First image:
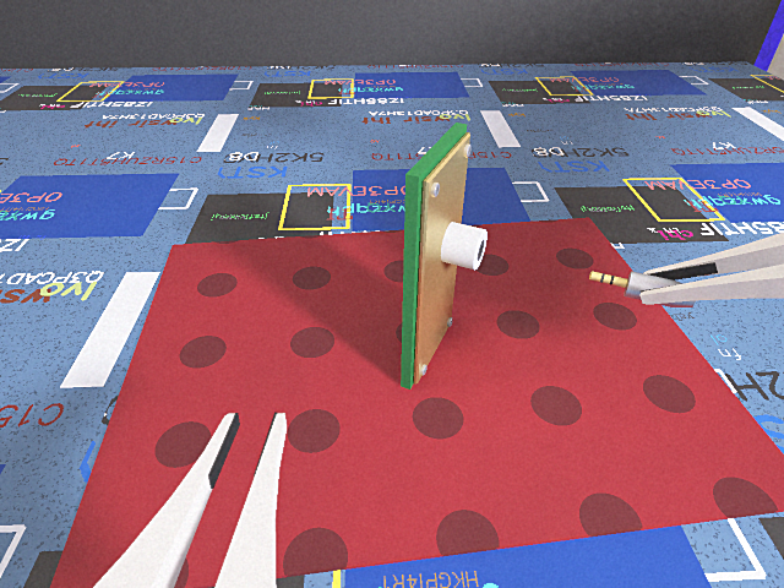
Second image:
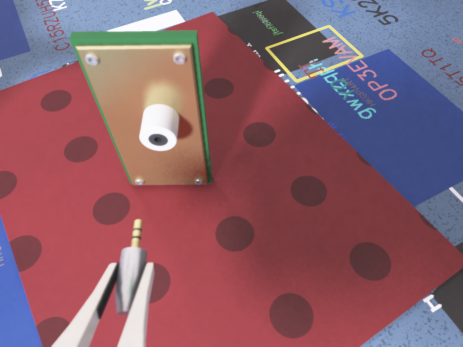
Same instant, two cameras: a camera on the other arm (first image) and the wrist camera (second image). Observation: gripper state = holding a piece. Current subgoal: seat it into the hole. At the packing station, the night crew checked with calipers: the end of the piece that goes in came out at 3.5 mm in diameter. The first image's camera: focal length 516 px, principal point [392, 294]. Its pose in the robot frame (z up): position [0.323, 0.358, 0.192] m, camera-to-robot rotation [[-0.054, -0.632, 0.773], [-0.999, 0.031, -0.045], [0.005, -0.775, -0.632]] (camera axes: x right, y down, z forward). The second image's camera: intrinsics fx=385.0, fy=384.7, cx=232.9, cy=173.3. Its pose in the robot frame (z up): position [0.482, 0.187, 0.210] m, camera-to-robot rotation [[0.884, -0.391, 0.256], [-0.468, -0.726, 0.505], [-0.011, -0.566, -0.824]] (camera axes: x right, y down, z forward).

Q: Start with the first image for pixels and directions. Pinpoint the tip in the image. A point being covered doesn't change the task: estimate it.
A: [589, 275]

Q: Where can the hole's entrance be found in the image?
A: [480, 250]

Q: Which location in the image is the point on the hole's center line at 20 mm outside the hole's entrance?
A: [527, 261]

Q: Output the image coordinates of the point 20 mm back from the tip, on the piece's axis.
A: [644, 287]

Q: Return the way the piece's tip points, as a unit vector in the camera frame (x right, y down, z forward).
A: [-0.92, -0.25, 0.31]

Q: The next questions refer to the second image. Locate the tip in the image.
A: [138, 220]

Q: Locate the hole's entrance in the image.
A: [158, 139]

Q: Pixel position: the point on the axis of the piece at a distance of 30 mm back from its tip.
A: [129, 293]

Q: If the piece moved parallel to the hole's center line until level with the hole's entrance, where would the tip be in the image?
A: [151, 136]

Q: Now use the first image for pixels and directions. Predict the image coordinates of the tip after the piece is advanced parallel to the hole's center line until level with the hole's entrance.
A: [479, 248]

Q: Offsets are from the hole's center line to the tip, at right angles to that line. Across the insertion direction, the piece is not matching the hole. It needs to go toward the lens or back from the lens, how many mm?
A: Back from the lens, 4 mm.
